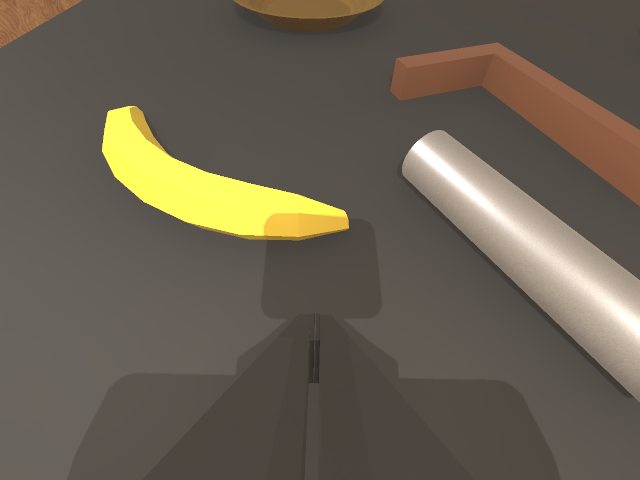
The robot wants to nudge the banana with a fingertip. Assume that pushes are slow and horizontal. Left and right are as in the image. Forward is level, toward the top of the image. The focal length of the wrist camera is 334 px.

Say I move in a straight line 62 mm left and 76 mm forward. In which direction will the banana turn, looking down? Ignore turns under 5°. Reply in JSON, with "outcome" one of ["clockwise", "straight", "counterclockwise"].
{"outcome": "counterclockwise"}

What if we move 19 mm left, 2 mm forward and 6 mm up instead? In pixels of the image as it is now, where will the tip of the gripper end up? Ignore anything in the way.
(260, 320)

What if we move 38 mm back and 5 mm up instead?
(313, 451)

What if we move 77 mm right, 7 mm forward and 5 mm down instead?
(509, 323)

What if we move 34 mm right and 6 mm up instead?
(409, 327)

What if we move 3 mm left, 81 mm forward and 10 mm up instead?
(309, 167)
